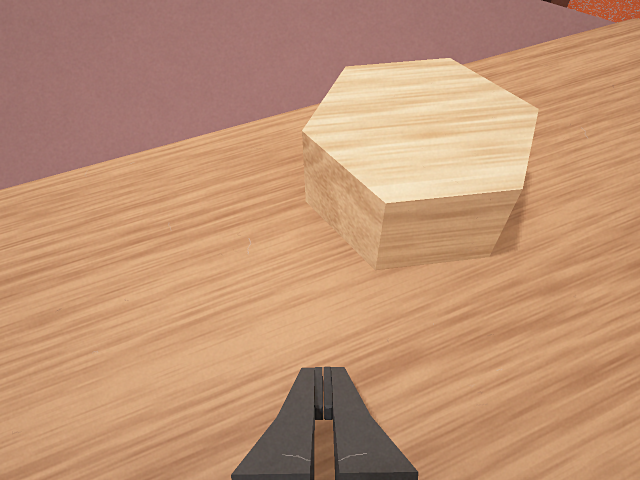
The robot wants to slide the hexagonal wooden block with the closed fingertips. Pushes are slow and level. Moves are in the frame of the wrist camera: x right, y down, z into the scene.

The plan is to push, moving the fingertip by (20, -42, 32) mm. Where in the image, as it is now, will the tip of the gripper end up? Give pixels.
(381, 223)

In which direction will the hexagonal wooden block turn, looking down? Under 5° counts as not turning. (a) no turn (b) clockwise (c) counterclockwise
a

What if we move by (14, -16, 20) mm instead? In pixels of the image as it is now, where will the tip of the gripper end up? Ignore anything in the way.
(366, 304)

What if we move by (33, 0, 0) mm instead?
(445, 372)

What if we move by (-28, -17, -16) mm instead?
(205, 321)

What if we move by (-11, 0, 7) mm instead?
(283, 365)
